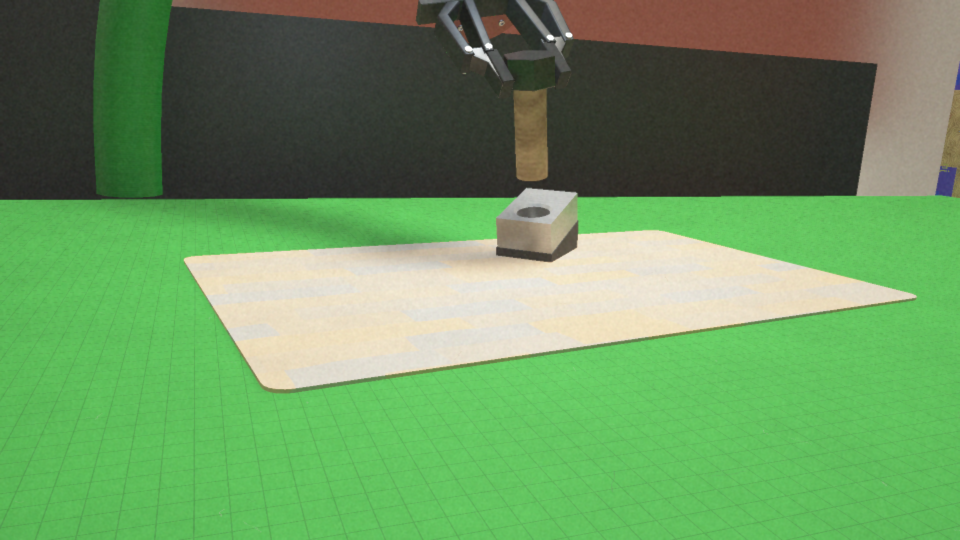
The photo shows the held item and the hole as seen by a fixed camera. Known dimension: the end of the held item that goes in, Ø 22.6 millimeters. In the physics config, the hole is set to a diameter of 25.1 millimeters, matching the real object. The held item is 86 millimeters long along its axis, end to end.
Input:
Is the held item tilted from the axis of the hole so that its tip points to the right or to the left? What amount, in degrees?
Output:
0 degrees
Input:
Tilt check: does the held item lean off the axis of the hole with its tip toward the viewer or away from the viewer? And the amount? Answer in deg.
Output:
0 degrees
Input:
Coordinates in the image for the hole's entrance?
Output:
(533, 210)
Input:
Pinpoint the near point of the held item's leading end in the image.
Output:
(532, 181)
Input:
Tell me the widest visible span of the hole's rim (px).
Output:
34
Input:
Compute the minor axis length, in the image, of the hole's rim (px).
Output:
12
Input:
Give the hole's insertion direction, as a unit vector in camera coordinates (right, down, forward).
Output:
[0.06, 0.90, 0.44]
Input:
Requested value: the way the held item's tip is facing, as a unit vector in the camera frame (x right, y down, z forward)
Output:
[0.06, 0.90, 0.44]
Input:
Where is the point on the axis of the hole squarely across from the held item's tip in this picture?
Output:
(532, 175)
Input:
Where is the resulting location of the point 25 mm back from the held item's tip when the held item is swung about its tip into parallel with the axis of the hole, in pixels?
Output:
(531, 142)
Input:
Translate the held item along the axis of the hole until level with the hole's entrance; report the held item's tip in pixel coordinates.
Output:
(533, 210)
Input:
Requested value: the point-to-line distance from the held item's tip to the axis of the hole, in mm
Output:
0.3
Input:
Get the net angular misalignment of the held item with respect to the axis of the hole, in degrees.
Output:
0
